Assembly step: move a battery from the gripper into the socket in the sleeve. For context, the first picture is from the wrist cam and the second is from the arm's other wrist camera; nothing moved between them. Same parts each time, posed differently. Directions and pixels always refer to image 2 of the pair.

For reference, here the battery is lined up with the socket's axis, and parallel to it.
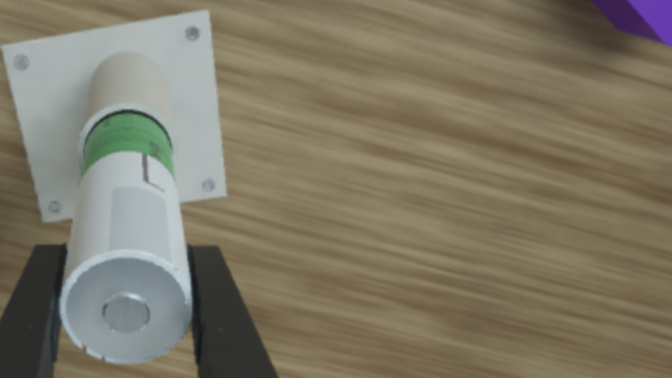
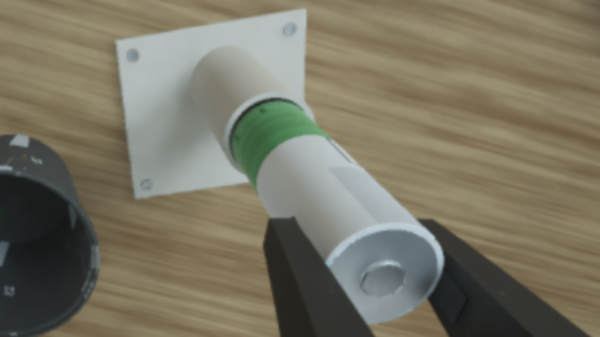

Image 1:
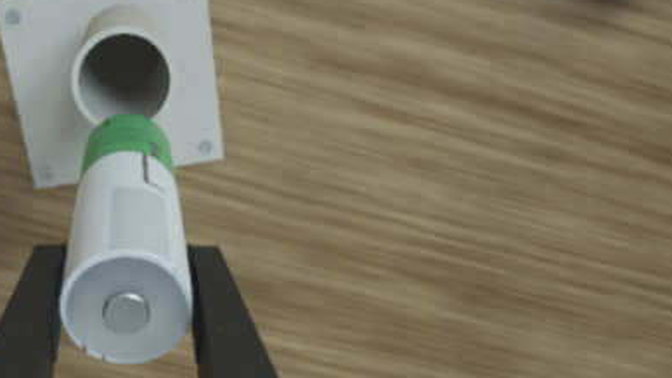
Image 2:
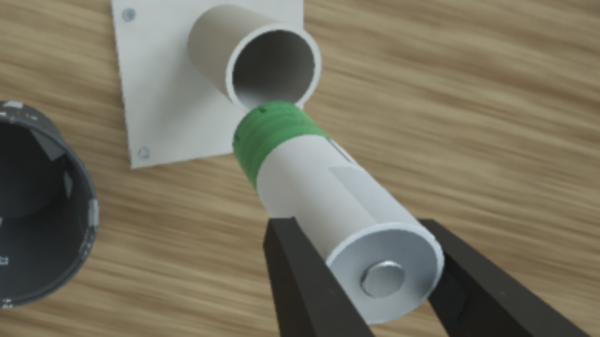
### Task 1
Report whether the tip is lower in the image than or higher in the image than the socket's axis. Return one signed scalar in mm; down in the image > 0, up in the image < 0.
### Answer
17
